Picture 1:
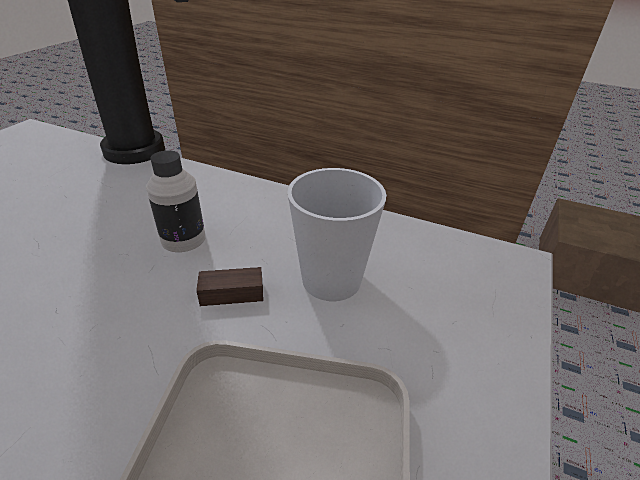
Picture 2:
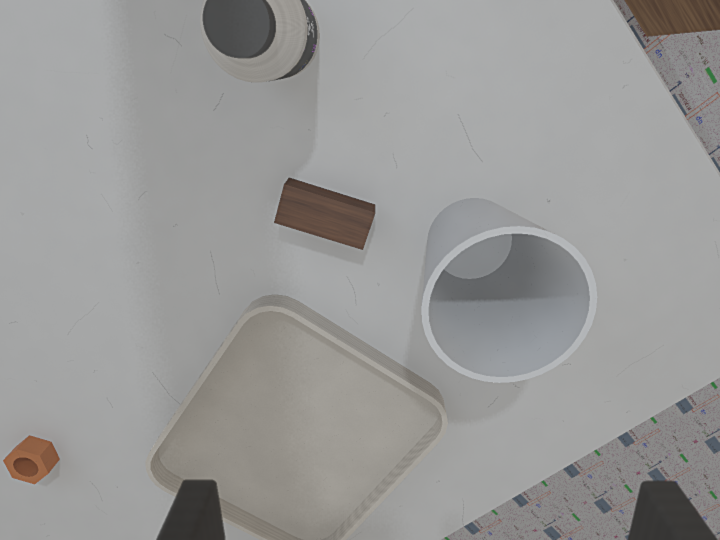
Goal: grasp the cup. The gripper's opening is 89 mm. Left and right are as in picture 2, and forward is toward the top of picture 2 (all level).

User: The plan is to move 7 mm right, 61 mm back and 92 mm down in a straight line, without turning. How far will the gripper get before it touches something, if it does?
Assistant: All the way
